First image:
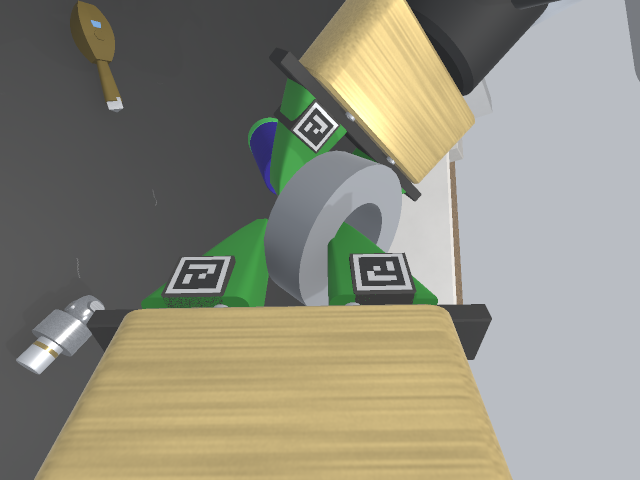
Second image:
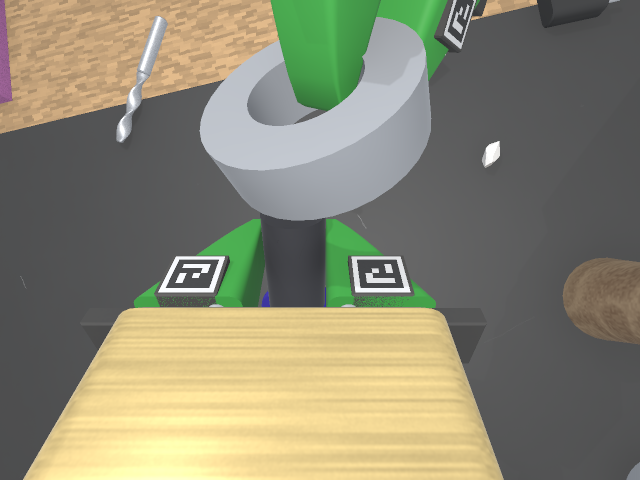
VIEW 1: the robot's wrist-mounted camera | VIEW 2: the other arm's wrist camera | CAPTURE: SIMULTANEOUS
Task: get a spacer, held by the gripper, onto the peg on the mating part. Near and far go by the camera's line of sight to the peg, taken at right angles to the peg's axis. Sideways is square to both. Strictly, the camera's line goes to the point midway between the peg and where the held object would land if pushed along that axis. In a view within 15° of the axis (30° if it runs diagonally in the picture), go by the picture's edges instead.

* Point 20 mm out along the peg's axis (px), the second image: [290, 158]
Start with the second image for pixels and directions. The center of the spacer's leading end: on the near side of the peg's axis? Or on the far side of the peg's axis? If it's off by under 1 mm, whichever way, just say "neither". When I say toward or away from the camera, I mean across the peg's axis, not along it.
Near side
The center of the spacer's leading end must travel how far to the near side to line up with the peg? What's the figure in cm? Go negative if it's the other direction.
-0.6
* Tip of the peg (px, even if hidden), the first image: [310, 212]
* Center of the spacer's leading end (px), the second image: [325, 139]
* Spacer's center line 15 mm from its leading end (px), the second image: [308, 96]
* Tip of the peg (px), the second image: [293, 211]
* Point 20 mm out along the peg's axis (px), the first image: [323, 234]
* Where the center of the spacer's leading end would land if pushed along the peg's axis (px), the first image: [302, 192]
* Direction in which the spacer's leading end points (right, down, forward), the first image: [-0.72, -0.41, 0.56]
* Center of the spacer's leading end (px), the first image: [321, 224]
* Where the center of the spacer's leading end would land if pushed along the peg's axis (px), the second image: [324, 219]
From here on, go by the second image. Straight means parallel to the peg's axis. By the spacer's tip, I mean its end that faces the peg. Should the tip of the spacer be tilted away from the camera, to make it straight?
No
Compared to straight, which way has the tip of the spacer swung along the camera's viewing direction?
Away from the camera
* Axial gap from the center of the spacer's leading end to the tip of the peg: 2.8 cm
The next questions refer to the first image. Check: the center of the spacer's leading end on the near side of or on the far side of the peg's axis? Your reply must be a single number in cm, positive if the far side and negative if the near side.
-1.3
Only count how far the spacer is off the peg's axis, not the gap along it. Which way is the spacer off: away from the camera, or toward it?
toward
